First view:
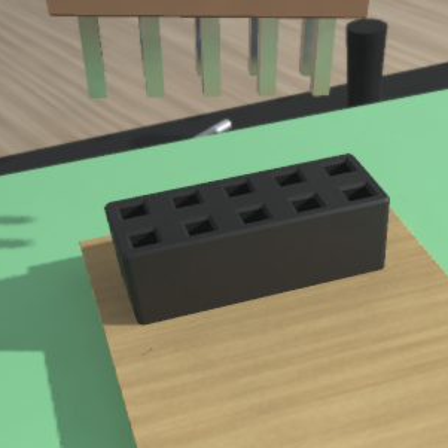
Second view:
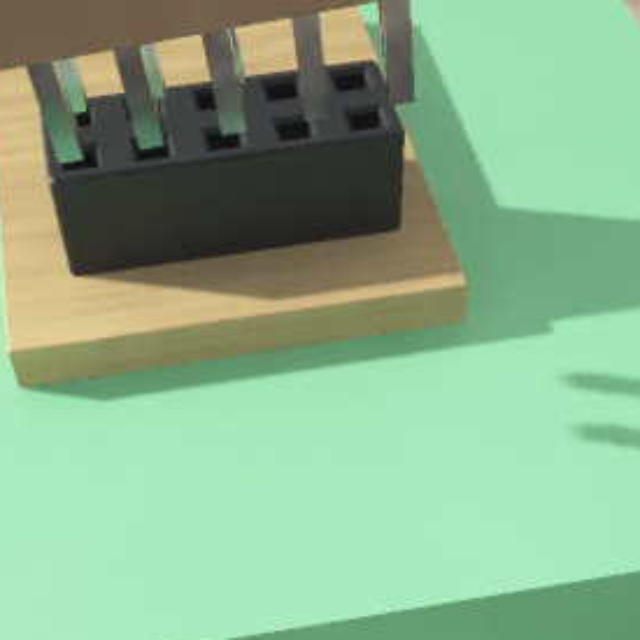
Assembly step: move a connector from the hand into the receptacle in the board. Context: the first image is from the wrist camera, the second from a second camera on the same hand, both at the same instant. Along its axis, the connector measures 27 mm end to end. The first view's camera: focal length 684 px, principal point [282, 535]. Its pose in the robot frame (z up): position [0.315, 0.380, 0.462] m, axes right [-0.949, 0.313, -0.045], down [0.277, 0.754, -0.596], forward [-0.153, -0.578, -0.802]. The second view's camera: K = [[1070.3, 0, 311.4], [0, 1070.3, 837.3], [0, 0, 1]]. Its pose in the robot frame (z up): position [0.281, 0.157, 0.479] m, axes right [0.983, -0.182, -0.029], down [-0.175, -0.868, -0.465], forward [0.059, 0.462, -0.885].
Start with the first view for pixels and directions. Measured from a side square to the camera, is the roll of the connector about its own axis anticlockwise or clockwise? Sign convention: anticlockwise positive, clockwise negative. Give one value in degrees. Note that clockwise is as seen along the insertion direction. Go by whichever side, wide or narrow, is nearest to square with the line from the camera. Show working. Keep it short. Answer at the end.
Across its lower end, its midline runs from [88, 84] to [321, 82]
Square to the camera, that would run from [89, 79] to [323, 87]
So it's rolled about 6° anticlockwise
Answer: 6
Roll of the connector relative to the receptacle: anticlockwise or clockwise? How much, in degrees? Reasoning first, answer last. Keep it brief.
Across its lower end, its midline runs from [88, 84] to [321, 82]
Matched to the receptacle, that would run from [90, 89] to [316, 76]
So it's rolled about 7° clockwise
Answer: 7° clockwise
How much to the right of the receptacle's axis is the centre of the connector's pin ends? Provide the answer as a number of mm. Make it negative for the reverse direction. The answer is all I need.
-3.7
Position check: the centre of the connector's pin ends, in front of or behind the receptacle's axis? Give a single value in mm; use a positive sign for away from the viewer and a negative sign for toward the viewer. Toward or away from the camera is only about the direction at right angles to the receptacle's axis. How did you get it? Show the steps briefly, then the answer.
The first view: lower end at [208, 83], receptacle at [245, 200]
The second view: lower end at [232, 101], receptacle at [218, 117]
Let g be the gap along the axis, d the offset away from the first view's camera, and s the offset to the right in the first view
s ≈ -3.7 mm
In the first view it looks 15.9 mm out along the axis: 0.89 g + 0.45 d + 0.01 s = 15.9
In the second view it looks 1.1 mm out along the axis: 0.88 g - 0.47 d + 0.06 s = 1.1
Solving: g = 9.9 mm, d = 15.8 mm
Answer: 15.8
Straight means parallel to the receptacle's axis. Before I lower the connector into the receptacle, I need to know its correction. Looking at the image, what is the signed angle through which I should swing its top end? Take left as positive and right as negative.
6°
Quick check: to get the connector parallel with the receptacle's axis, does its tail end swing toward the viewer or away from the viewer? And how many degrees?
1° toward
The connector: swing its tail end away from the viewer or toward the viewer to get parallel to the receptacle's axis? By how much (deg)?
1° toward
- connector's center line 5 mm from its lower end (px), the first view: [207, 43]
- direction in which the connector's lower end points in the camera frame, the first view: [-0.06, 0.62, 0.78]
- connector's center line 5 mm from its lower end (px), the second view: [222, 45]
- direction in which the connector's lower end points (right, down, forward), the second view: [0.13, 0.44, 0.89]
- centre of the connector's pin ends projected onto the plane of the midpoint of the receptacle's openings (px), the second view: [241, 202]
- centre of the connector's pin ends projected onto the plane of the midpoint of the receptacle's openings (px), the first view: [216, 152]
